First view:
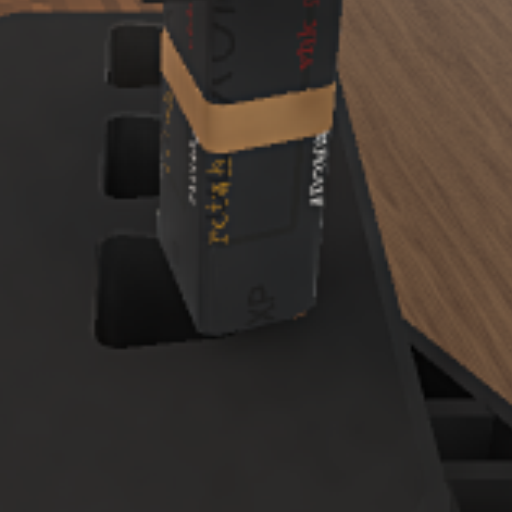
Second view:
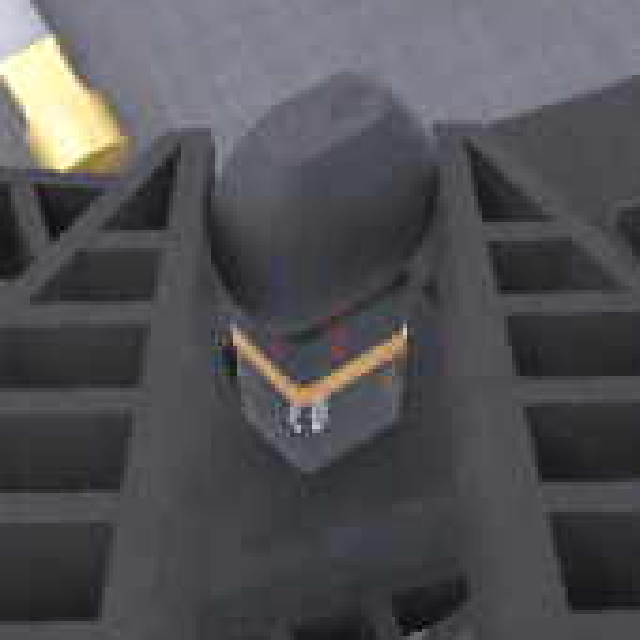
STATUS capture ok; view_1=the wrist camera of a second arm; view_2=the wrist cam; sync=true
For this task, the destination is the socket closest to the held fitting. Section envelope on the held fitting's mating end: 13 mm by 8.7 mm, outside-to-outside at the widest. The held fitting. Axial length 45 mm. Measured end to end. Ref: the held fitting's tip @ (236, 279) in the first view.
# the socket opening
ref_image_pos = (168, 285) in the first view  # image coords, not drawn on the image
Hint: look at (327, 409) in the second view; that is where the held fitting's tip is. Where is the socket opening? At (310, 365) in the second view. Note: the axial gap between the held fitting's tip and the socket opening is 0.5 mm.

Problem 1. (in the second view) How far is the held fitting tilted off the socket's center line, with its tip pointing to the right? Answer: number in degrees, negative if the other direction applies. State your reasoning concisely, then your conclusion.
Tip at (327, 409)
30 mm back along its center line: (324, 233)
If it were straight, that would be at (323, 228)
The difference has a component of 0.4 px to the right
At about 13.81 px/mm, that's 0.4 / 13.81 = 0.0 mm
Its back end leans asin(0.0 / 30) = 0° that way
Final answer: 0
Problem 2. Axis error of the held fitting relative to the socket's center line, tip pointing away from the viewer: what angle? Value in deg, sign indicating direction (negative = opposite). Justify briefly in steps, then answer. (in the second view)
Tip at (327, 409)
30 mm back along its center line: (324, 233)
If it were straight, that would be at (323, 228)
The difference has a component of 4.8 px toward the viewer
At about 11.83 px/mm, that's 4.8 / 11.83 = 0.4 mm
Its back end leans asin(0.4 / 30) = 1° that way, so its tip points away from the viewer
Final answer: +1
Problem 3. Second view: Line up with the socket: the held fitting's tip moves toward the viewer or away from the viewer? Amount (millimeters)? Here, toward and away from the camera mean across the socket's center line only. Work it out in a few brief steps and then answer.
The second view: tip at (327, 409), socket at (310, 365)
The first view: tip at (236, 279), socket at (168, 285)
Let g be the gap along the axis, d the offset away from the second view's camera, and s the offset to the right in the second view
s ≈ 1.4 mm
In the second view it looks -3.8 mm out along the axis: 0.45 g + 0.89 d - 0.01 s = -3.8
In the first view it looks 0.4 mm out along the axis: 0.83 g + 0.17 d + 0.53 s = 0.4
Solving: g = 0.5 mm, d = -4.5 mm
Final answer: away, 4.5 mm
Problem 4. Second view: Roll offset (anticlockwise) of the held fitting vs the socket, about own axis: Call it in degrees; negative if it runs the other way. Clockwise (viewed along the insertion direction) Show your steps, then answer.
Across its tip, its midline runs from (269, 445) to (385, 374)
Matched to the socket, that would run from (262, 432) to (392, 386)
So it's rolled about 12° anticlockwise
Final answer: +12
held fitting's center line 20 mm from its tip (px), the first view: (251, 12)
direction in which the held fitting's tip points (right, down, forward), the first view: [-0.01, 0.84, 0.54]
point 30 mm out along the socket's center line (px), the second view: (302, 180)
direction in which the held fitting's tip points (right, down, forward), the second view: [0.02, 0.59, 0.81]
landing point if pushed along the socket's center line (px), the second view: (327, 412)
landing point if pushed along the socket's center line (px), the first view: (236, 286)
